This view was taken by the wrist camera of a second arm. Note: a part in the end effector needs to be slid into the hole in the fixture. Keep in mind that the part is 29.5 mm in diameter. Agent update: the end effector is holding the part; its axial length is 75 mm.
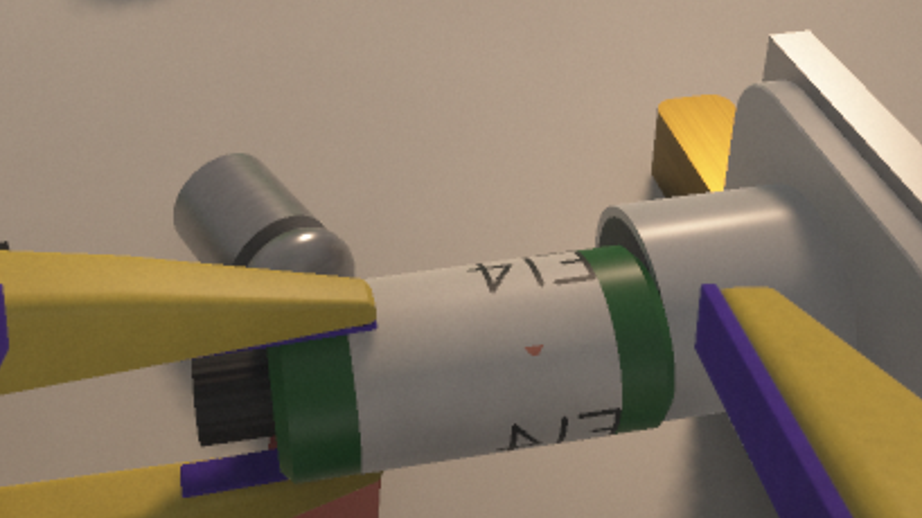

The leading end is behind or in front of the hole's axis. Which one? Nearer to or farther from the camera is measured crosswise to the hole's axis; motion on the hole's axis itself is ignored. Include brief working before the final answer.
Leading end at [644, 332], hole at [629, 311]
Gap along the axis ≈ 0.1 mm
Pushed straight in, it lands at [645, 332]
Its miss has a component of 11.1 px toward the viewer
Scale that way ≈ 1.79 px/mm
Offset = 11.1 / 1.79 = 6.2 mm
So: In front

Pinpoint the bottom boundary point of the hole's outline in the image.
[650, 410]

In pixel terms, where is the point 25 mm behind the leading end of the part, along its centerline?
[498, 354]

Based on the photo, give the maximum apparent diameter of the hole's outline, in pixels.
197

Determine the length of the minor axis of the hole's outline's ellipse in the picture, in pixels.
56

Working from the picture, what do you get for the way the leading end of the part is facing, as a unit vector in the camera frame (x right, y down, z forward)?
[0.99, -0.11, 0.10]

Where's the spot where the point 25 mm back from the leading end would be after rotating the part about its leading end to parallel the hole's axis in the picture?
[498, 354]

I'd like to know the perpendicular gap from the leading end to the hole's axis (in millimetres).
7.2
